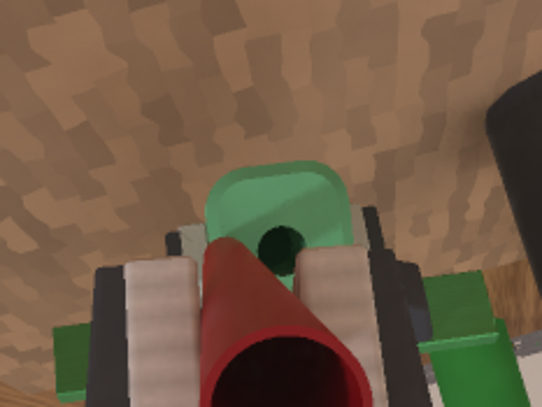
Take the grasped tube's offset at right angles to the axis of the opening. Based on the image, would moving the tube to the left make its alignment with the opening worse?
Yes
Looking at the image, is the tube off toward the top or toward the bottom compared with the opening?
It's off toward the bottom of the image.
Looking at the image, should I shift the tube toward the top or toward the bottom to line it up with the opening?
Shift it toward the top of the image.
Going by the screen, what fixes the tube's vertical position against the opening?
Bring it higher
